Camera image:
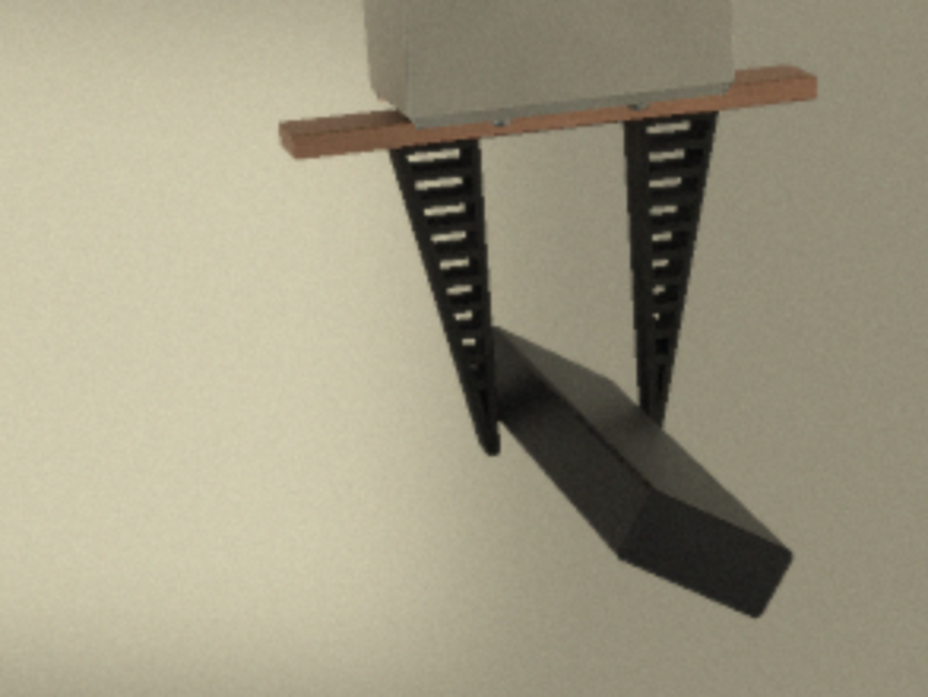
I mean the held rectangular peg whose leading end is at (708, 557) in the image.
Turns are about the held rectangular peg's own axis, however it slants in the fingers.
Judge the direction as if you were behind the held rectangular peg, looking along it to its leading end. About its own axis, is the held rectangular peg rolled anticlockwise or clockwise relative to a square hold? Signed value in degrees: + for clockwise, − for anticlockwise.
-32
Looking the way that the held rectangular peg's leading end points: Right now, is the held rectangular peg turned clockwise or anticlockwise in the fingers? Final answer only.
anticlockwise
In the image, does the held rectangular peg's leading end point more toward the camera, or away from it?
toward
